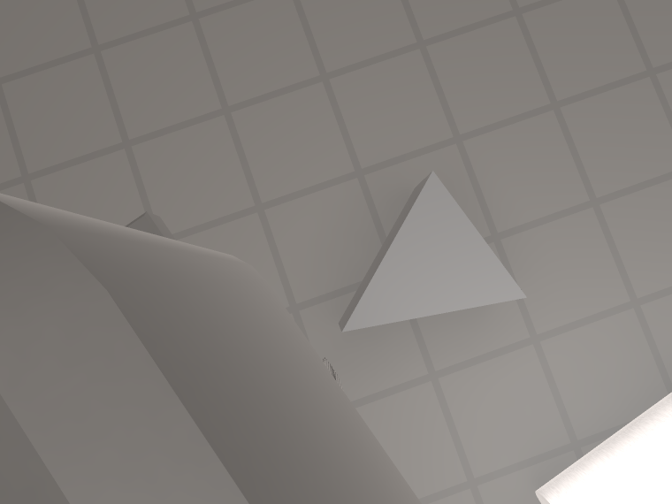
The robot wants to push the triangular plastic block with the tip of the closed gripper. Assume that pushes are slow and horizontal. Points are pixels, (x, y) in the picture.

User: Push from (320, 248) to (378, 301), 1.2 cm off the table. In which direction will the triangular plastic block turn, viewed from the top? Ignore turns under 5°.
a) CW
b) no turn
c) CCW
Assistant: c
